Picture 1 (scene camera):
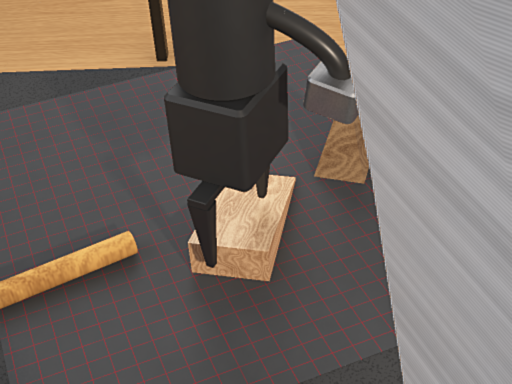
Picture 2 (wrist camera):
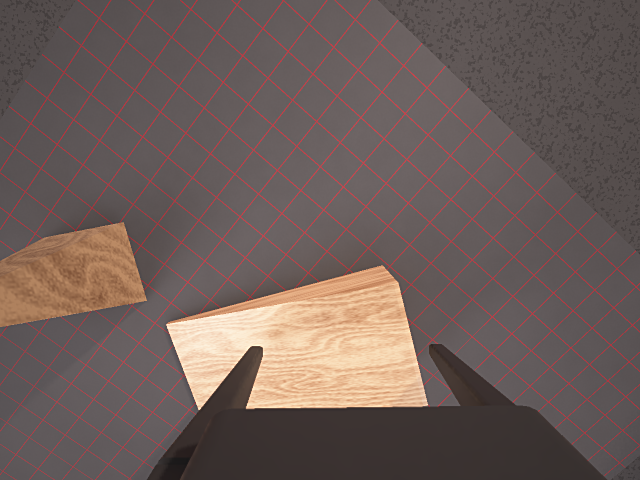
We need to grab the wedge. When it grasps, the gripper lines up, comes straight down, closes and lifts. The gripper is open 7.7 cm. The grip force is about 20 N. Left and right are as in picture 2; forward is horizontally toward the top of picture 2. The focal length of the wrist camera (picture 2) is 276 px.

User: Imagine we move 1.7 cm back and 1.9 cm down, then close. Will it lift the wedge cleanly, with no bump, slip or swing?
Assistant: No
